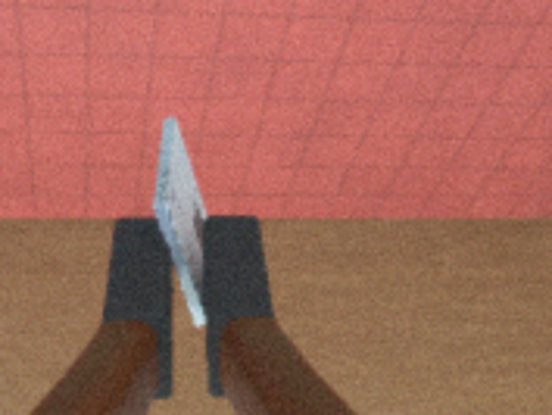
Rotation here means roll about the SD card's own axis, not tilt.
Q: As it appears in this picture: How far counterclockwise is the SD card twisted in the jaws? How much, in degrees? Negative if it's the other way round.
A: 15
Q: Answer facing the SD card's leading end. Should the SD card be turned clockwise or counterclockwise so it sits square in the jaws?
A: Counterclockwise
